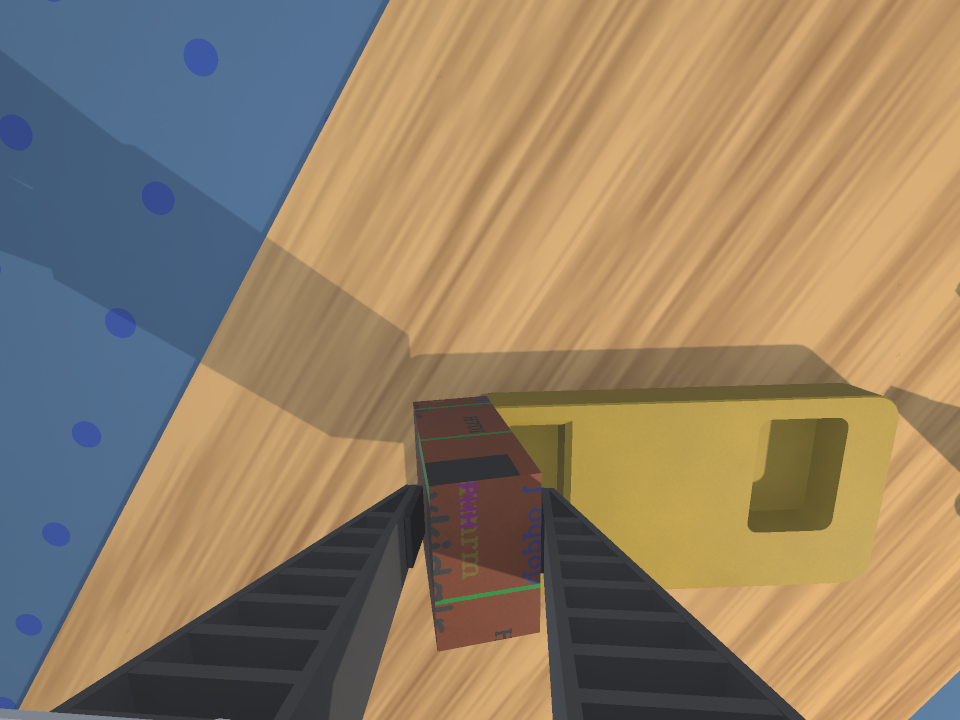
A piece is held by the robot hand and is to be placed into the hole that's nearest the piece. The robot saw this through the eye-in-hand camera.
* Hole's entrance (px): (526, 485)
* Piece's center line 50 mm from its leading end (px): (485, 555)
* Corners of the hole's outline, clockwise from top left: (487, 428), (566, 426), (563, 539), (489, 541)
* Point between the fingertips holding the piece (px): (479, 509)
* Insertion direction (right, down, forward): [-0.03, -0.23, 0.97]
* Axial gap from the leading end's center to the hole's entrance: 3.7 mm
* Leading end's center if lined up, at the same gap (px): (528, 491)
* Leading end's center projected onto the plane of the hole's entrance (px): (452, 451)

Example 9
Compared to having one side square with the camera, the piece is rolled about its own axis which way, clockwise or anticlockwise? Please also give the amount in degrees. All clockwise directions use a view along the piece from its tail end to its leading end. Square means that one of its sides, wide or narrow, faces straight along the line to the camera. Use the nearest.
Clockwise, 14.9°

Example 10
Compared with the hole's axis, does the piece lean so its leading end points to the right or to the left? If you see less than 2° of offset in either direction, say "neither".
Left

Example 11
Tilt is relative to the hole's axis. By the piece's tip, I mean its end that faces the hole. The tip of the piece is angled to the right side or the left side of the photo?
It is angled to the left side.

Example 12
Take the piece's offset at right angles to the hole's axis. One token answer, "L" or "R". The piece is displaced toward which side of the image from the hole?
L

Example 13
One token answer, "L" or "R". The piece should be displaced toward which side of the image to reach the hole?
R

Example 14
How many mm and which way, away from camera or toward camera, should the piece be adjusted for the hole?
15.0 mm away from the camera.

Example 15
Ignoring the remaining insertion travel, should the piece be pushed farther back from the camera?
Yes.
